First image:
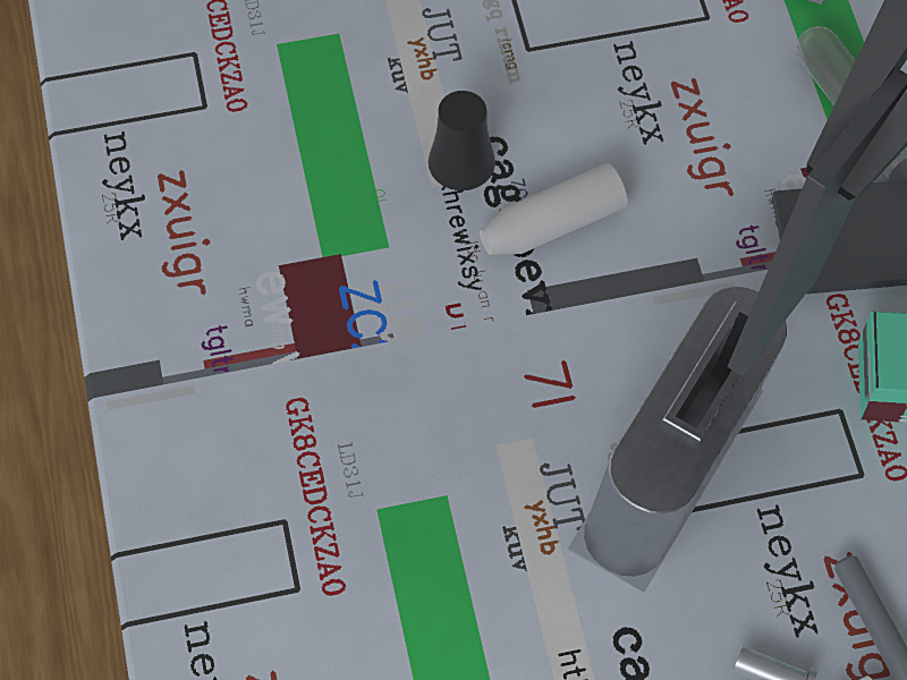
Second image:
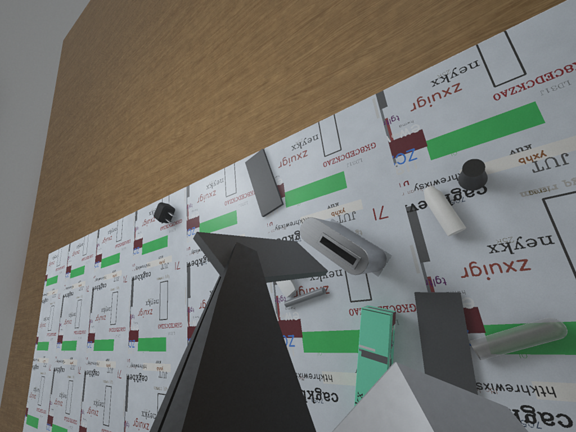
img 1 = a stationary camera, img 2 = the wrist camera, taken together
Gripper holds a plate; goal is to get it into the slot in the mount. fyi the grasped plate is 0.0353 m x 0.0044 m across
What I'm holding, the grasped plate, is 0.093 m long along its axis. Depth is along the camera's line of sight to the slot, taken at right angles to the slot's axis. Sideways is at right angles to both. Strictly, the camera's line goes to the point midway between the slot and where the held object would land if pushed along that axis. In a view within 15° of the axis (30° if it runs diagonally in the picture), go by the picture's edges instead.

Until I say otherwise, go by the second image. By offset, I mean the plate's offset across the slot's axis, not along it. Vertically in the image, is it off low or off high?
Low
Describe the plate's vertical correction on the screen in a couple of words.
Move it up
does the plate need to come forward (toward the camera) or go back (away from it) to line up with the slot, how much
forward, 4.4 mm
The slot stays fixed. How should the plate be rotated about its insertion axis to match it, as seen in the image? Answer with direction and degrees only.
counterclockwise 6 degrees
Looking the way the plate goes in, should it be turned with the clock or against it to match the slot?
Against it
